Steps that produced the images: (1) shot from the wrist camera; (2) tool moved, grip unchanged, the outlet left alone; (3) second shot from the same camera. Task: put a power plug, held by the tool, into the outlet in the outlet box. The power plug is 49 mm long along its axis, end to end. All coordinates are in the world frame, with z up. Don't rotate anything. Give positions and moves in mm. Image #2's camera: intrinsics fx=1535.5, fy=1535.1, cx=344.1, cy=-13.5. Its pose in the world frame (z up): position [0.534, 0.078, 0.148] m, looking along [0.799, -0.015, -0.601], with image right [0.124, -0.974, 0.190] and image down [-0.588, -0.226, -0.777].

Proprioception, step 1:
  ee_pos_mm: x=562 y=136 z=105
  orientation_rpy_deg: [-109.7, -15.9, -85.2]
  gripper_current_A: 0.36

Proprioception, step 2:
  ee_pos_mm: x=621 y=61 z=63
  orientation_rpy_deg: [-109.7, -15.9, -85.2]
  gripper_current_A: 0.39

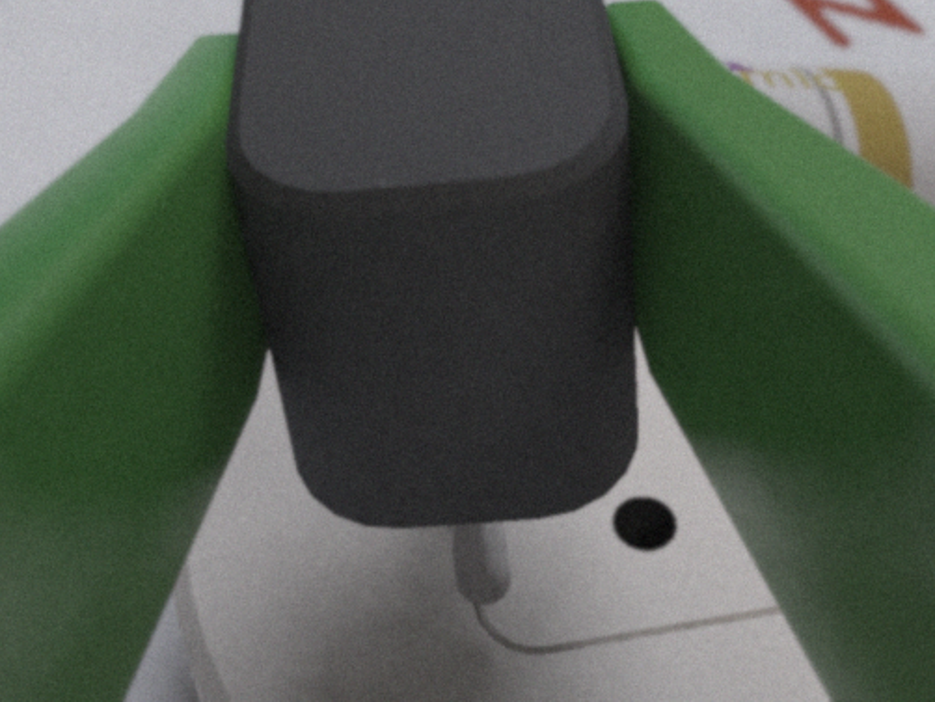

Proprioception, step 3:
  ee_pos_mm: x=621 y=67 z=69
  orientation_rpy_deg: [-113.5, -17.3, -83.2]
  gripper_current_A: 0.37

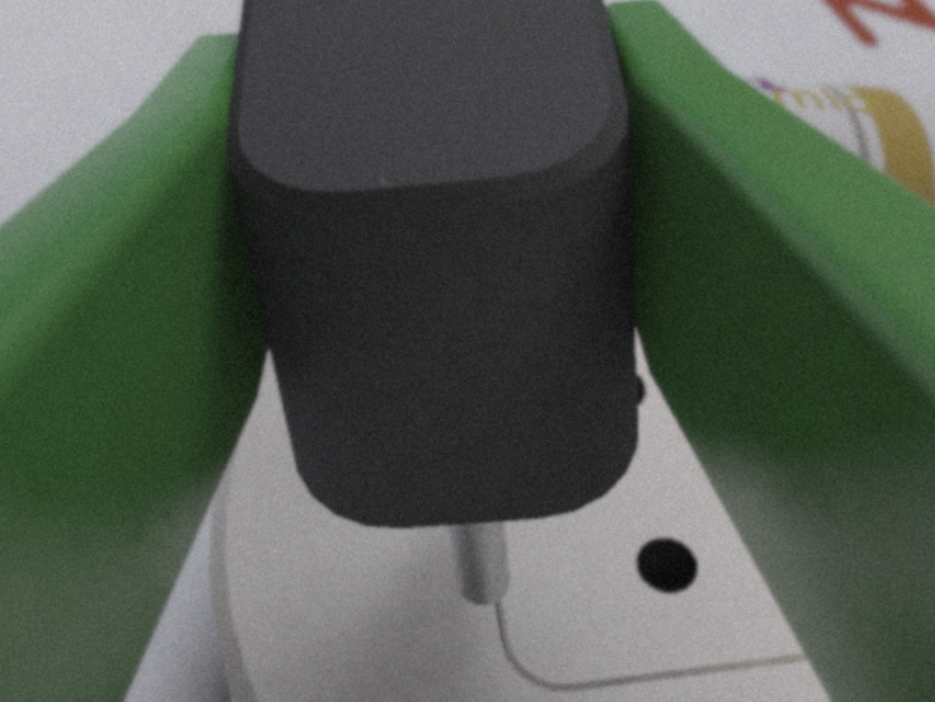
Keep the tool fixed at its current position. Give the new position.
x=621 y=67 z=69
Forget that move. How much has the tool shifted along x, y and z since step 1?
x=59 y=-69 z=-36
